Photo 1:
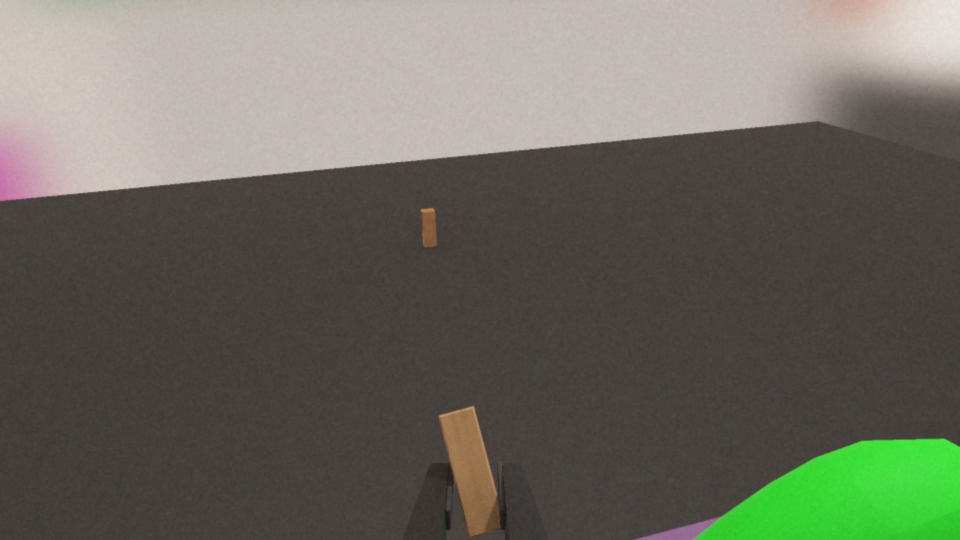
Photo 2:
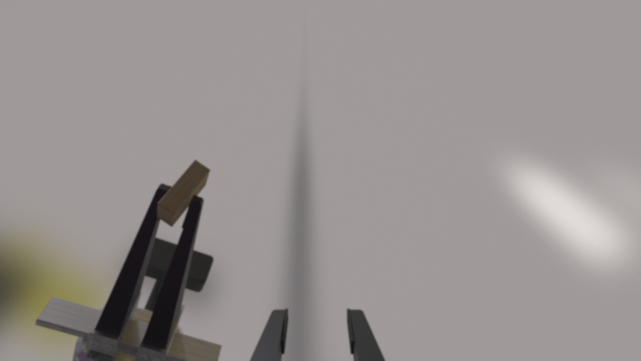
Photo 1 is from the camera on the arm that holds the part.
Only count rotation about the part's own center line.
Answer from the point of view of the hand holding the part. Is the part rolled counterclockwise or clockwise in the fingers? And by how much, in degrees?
Counterclockwise, 15°

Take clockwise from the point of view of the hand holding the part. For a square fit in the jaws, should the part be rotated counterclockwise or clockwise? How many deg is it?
Clockwise, 15°

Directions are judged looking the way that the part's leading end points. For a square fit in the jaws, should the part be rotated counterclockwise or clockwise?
Clockwise

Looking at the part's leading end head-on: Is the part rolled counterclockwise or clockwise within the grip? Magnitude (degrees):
Clockwise, 15°

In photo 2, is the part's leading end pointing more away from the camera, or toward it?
Toward
